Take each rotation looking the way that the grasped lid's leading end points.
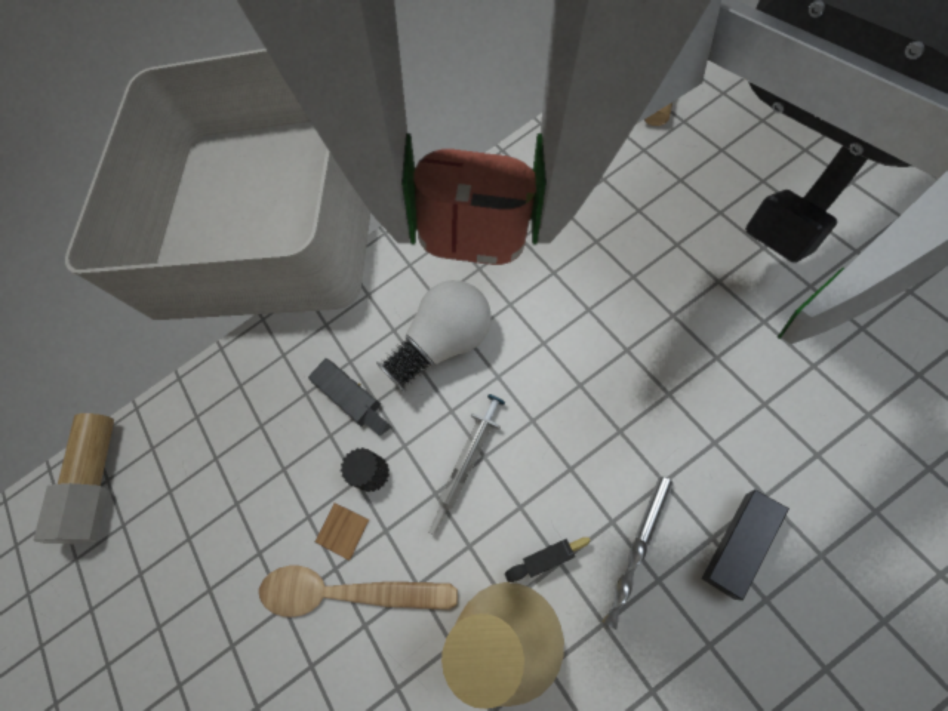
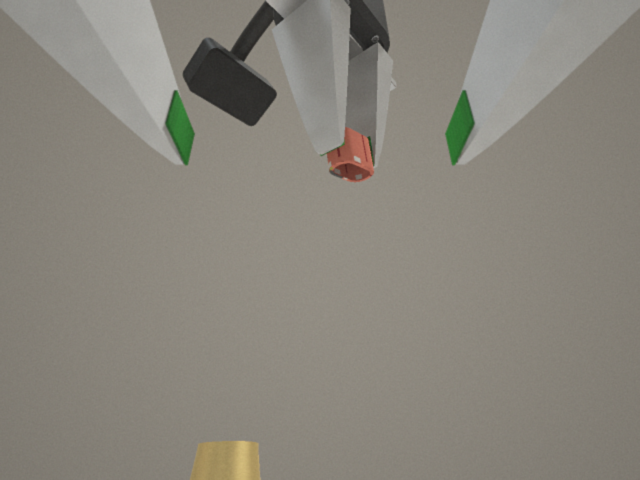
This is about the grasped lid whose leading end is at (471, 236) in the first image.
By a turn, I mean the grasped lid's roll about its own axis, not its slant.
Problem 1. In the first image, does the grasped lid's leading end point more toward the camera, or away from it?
away

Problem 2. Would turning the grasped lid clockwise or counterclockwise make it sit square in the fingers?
counterclockwise

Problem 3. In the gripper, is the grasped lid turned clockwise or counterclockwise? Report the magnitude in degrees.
clockwise, 7°
